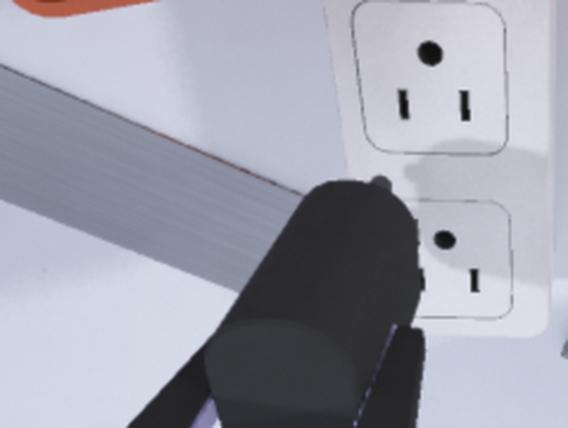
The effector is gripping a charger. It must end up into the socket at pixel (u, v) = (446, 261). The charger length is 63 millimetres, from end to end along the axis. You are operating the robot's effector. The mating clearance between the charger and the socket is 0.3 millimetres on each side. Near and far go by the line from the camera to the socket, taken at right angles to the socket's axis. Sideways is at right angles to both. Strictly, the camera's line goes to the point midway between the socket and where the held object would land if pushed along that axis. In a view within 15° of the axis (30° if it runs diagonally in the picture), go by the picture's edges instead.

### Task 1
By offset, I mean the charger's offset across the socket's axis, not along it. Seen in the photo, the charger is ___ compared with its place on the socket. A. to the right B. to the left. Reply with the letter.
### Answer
B

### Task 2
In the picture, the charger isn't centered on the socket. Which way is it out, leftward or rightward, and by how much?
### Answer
Leftward, 16 mm

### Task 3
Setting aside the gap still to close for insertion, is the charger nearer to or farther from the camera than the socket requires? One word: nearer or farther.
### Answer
nearer

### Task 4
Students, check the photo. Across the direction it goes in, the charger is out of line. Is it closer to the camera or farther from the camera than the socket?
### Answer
Closer

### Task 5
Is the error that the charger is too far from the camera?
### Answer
No

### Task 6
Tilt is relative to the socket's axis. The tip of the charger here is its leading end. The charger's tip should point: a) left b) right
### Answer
a

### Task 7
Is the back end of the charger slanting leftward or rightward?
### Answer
It slants leftward.
